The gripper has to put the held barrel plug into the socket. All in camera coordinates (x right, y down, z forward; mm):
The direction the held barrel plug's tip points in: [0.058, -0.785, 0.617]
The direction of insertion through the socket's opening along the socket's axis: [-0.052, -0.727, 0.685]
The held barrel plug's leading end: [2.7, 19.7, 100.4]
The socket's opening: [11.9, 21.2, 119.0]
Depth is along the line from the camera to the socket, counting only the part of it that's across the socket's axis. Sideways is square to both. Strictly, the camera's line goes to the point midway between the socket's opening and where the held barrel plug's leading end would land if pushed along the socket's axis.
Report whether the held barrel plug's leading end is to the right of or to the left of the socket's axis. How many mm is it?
left, 8.1 mm
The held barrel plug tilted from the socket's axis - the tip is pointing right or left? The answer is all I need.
right
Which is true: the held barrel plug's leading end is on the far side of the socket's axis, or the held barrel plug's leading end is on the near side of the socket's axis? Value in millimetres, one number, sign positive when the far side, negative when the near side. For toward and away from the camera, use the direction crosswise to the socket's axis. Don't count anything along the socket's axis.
-15.6
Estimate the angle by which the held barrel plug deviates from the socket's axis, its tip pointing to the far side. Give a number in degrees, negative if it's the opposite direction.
-4.4
